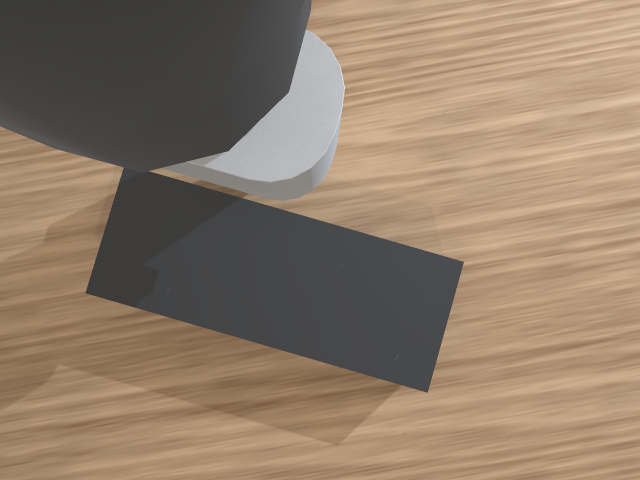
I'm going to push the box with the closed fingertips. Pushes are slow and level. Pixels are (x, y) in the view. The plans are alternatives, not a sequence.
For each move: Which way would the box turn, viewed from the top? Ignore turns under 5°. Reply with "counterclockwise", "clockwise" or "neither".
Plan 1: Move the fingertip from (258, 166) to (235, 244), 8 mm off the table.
counterclockwise
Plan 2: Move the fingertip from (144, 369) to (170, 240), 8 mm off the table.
clockwise
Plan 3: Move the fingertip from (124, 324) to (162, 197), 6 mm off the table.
clockwise
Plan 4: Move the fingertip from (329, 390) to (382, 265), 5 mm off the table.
counterclockwise
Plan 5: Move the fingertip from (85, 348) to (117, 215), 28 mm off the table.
clockwise
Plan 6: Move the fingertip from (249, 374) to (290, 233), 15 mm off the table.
neither
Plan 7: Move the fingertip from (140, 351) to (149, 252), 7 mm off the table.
clockwise
